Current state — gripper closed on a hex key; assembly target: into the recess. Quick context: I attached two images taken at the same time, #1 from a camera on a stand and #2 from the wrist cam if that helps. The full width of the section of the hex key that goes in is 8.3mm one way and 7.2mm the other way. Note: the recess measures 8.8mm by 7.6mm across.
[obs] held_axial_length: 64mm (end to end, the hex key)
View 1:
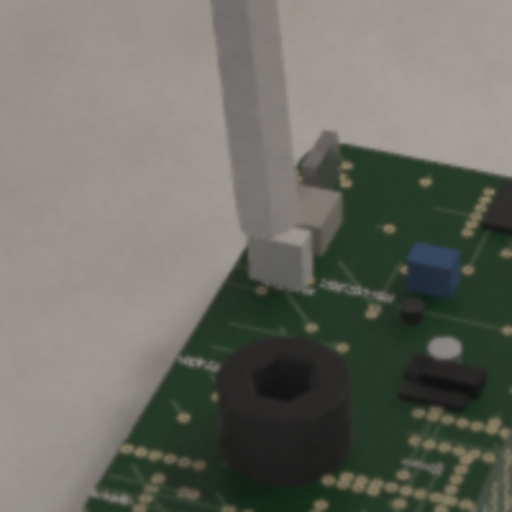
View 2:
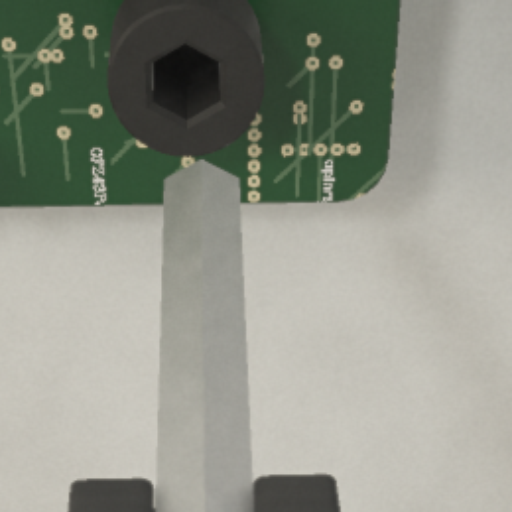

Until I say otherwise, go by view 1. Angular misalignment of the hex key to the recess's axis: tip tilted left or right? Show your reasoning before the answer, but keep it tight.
Tip at (268, 221)
20 mm back along its center line: (252, 77)
If it were straight, that would be at (260, 79)
The difference has a component of 7.8 px left
At about 8.65 px/mm, that's 7.8 / 8.65 = 0.9 mm
Its rear end leans asin(0.9 / 20) = 3° that way, so its tip points right
Answer: right
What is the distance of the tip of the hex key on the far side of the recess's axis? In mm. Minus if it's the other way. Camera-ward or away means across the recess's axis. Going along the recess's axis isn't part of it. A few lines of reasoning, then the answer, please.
View 1: tip at (268, 221), recess at (282, 377)
View 2: tip at (202, 195), recess at (186, 85)
Let g be the gap along the axis, d the offset away from view 1's camera, and s the offset to the right in view 1
s ≈ -0.6 mm
In view 1 it looks 18.7 mm out along the axis: 0.77 g + 0.64 d = 18.7
In view 2 it looks 1.5 mm across the axis (right is positive): -0.91 d - 0.41 s = 1.5
Solving: g = 25.4 mm, d = -1.4 mm
Answer: -1.4
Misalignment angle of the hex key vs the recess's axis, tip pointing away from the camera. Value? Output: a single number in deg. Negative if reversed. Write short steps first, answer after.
If it were straight, the hex key would be seen about 54° from end-on
It's seen about 55° from end-on
Its rear end leans 55 - 54 = 1° farther from the camera, so its tip points closer to the camera
Answer: -1
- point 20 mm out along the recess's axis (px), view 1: (275, 251)
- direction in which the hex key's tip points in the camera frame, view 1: [0.03, 0.67, 0.74]
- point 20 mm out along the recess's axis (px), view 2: (186, 169)
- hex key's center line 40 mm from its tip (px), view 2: (204, 466)
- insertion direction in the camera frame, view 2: [-0.02, -0.68, 0.74]
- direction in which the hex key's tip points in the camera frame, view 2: [-0.02, -0.71, 0.70]
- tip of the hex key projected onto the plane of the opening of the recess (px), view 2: (200, 84)
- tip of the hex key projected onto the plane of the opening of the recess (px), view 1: (278, 384)
